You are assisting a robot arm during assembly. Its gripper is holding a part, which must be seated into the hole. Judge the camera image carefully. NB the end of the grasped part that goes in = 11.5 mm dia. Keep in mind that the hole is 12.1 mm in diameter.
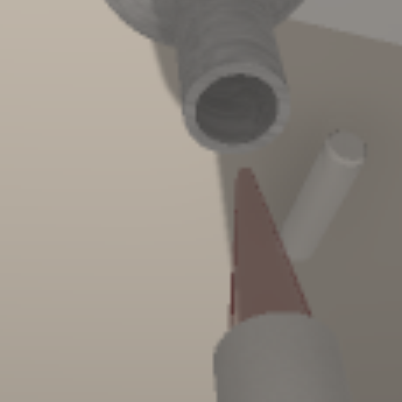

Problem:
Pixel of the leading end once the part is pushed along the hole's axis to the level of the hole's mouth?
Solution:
[240, 149]

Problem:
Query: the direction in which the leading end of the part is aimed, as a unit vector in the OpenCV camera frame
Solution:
[-0.02, -0.66, 0.75]

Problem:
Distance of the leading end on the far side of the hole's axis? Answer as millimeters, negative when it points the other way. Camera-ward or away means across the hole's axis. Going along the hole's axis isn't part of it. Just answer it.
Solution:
7.0

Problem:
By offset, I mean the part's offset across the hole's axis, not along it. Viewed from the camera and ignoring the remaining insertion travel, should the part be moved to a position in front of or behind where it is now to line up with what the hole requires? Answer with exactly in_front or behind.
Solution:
in_front

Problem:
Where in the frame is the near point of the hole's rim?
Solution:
[230, 75]

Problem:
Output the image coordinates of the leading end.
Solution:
[245, 173]

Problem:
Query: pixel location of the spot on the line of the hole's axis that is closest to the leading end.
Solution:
[240, 133]

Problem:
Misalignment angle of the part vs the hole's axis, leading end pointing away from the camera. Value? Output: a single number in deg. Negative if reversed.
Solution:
0.0

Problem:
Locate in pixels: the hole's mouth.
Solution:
[236, 110]

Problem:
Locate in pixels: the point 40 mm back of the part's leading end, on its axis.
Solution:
[279, 378]

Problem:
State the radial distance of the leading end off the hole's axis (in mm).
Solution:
7.0 mm
